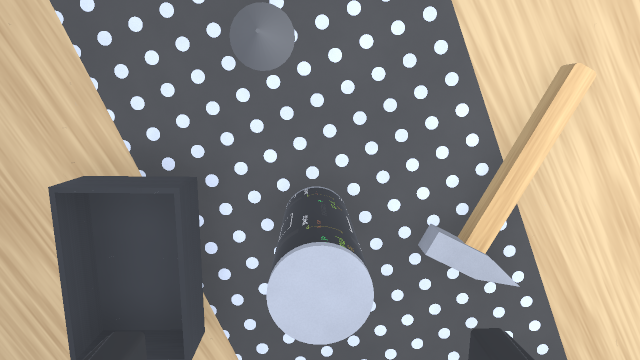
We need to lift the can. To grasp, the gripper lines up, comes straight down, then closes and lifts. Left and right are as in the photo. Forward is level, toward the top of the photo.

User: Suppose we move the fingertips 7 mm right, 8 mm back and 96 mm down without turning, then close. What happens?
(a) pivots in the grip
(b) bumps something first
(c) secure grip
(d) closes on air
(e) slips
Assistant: c

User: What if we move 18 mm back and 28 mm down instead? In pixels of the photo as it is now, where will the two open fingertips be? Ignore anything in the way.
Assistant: (185, 350) and (432, 348)

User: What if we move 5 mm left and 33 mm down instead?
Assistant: (173, 297) and (418, 295)

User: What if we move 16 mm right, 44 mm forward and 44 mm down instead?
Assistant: (230, 174) and (471, 175)
